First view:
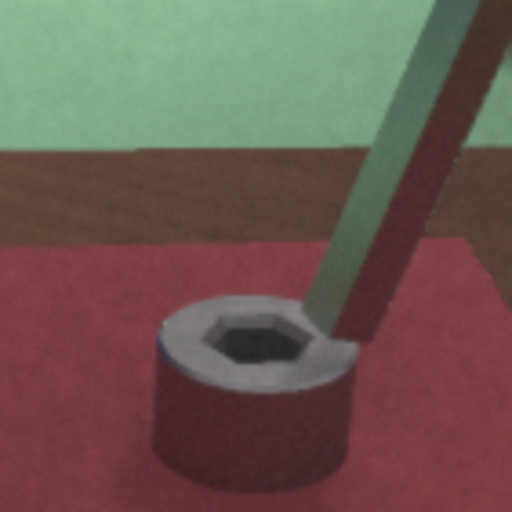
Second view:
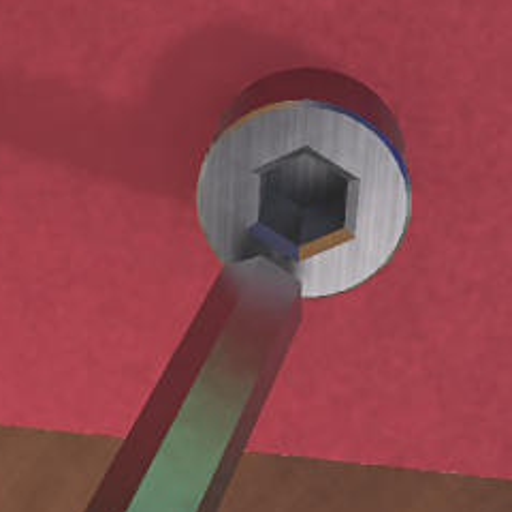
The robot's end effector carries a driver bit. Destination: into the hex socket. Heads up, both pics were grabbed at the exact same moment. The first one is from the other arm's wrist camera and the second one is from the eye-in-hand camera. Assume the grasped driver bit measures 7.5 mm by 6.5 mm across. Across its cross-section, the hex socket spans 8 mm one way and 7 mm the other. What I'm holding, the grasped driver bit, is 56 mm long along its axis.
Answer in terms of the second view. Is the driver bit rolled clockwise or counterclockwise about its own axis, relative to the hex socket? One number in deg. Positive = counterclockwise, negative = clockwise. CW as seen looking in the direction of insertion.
1
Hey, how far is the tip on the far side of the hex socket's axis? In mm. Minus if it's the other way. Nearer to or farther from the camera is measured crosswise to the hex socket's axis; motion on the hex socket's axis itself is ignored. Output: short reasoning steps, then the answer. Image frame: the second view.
The second view: tip at (264, 289), hex socket at (302, 205)
The first view: tip at (339, 319), hex socket at (258, 338)
Let g be the gap along the axis, d the offset away from the second view's camera, and s the offset to the right in the second view
s ≈ -2.1 mm
In the second view it looks 7.0 mm out along the axis: 0.38 g + 0.93 d + 0.03 s = 7.0
In the first view it looks 2.0 mm out along the axis: 0.88 g + 0.07 d + 0.46 s = 2.0
Solving: g = 2.9 mm, d = 6.4 mm
Answer: 6.4
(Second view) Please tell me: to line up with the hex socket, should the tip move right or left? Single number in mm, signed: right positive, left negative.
2.1
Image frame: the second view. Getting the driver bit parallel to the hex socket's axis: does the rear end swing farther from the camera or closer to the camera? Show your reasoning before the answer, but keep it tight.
Tip at (264, 289)
20 mm back along its center line: (170, 474)
If it were straight, that would be at (240, 434)
The difference has a component of 60.4 px farther from the camera
At about 13.11 px/mm, that's 60.4 / 13.11 = 4.6 mm
Its rear end leans asin(4.6 / 20) = 13° that way, so its tip points closer to the camera
Answer: closer
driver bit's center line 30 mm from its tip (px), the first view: (472, 26)
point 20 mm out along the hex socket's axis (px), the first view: (274, 120)
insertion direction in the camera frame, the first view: [-0.10, 0.93, 0.35]
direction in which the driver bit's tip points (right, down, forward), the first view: [-0.35, 0.80, 0.48]
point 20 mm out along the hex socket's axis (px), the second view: (288, 326)
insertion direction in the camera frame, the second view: [0.16, -0.37, 0.91]
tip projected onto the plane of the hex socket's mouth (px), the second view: (266, 274)
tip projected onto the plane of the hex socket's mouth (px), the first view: (337, 349)
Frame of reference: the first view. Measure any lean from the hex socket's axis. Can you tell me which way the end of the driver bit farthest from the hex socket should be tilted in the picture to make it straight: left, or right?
Left
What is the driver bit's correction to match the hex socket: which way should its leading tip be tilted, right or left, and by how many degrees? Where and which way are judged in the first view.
Right, 15 degrees
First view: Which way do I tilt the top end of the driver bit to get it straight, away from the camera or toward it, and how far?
Away from the camera, 10 degrees
